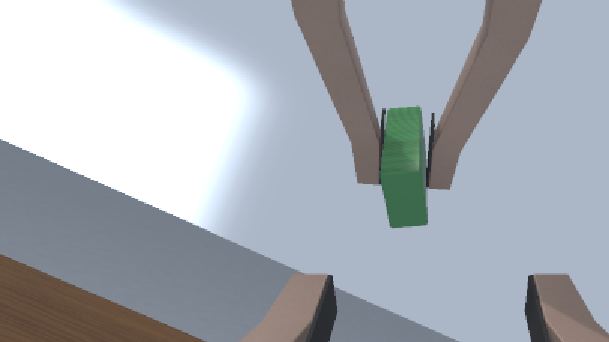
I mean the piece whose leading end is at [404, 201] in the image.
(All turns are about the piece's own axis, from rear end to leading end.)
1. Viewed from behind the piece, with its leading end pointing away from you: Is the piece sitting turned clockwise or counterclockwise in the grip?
Clockwise
